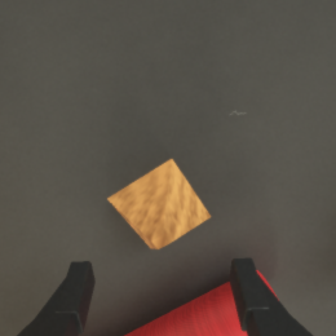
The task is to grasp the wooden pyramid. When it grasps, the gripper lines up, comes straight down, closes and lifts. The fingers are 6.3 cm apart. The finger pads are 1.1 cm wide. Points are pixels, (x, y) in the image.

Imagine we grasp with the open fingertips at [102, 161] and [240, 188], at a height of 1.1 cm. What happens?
A finger catches its edge, and pushes it aside.
